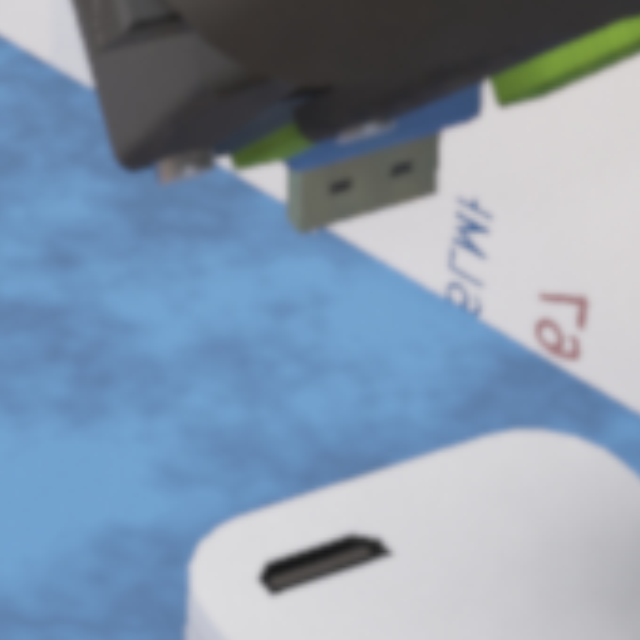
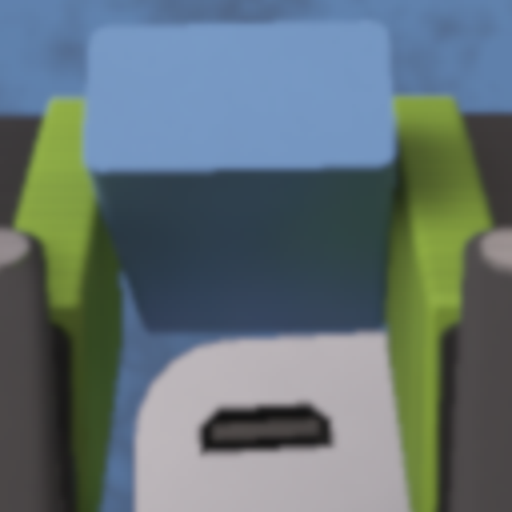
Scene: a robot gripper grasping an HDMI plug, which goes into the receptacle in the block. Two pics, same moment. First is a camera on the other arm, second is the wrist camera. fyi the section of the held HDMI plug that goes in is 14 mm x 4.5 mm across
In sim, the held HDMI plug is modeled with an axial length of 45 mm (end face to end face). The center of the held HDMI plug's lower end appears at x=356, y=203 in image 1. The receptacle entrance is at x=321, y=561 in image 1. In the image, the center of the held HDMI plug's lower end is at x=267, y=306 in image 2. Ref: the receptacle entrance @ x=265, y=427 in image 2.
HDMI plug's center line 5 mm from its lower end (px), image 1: x=359, y=157
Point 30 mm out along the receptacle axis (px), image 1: x=345, y=318
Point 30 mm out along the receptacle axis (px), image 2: x=266, y=348
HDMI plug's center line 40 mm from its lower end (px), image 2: x=242, y=126
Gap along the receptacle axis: 42.9 mm
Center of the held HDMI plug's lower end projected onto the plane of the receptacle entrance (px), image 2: x=265, y=428
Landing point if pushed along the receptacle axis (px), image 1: x=321, y=561
